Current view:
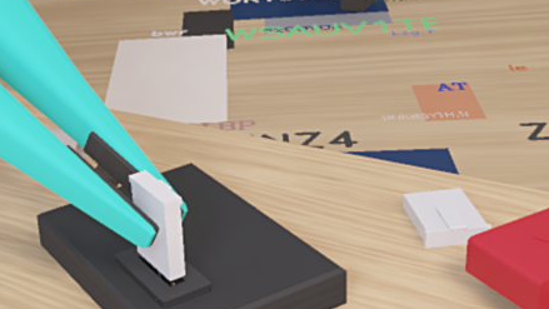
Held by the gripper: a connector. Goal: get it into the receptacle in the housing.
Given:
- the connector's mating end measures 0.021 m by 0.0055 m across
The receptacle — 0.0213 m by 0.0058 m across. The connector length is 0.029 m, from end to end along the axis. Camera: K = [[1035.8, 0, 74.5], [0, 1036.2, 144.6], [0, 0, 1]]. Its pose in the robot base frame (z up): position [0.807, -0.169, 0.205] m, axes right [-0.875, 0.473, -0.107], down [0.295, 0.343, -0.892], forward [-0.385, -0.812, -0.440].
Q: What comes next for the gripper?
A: It's lined up and straight, so guide it straight in.
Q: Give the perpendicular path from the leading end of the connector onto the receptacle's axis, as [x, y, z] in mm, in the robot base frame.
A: [0.0, -0.1, 0.0]
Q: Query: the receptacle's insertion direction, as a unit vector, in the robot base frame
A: [0.00, 0.00, -1.00]
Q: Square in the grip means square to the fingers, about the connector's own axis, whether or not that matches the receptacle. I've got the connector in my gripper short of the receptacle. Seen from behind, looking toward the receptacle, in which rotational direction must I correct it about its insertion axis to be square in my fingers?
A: Counter-clockwise
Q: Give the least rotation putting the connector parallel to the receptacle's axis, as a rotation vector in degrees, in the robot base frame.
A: [0, 0, 0]
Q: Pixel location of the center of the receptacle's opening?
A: (161, 268)
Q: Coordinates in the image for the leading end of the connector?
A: (161, 263)
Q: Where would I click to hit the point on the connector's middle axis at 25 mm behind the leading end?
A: (155, 197)
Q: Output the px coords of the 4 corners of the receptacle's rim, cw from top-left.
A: (137, 257), (152, 251), (185, 280), (170, 286)
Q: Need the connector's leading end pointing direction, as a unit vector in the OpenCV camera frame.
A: [0.11, 0.89, 0.44]
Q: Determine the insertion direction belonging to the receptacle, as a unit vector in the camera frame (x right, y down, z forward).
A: [0.11, 0.89, 0.44]
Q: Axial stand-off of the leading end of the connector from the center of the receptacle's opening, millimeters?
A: 1.9 mm
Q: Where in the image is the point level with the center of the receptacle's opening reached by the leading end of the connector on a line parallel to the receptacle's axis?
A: (161, 268)
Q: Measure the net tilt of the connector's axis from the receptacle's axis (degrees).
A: 0.2 deg
